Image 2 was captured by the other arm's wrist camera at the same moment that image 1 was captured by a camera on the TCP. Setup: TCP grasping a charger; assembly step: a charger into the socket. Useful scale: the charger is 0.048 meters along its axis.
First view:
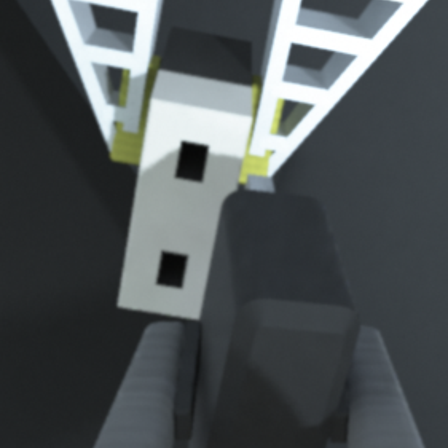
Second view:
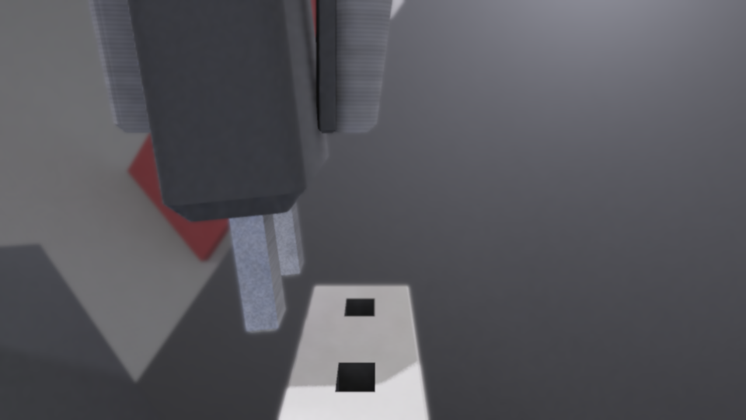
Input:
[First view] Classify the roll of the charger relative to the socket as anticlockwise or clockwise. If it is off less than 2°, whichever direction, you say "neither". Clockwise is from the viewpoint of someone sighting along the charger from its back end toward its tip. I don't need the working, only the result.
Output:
neither

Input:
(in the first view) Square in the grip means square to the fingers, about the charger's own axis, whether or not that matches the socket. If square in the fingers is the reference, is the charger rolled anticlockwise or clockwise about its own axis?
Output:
clockwise

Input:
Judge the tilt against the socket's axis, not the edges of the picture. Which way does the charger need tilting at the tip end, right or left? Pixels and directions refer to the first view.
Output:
Right

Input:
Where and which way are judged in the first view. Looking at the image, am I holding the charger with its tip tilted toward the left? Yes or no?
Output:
Yes

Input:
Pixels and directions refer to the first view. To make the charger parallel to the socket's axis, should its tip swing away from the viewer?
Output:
yes

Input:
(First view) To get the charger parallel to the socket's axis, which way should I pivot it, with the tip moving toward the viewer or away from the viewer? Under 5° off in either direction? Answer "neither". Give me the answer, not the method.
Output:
neither
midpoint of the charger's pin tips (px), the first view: [244, 245]
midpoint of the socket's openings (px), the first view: [181, 217]
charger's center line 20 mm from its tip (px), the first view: [254, 313]
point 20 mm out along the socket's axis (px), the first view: [173, 272]
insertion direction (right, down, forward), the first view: [-0.02, -0.43, 0.90]
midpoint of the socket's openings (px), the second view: [358, 337]
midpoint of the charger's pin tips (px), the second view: [280, 294]
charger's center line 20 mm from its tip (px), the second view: [261, 159]
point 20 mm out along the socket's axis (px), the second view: [357, 208]
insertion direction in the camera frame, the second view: [0.00, 0.97, 0.25]
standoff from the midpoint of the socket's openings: 7.1 mm
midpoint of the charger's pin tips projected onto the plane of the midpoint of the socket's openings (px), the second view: [282, 338]
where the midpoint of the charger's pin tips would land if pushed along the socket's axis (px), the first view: [244, 227]

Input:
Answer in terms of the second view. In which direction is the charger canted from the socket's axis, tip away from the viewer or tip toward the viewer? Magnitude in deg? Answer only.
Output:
4° toward

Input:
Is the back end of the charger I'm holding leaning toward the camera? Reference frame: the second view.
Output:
No.
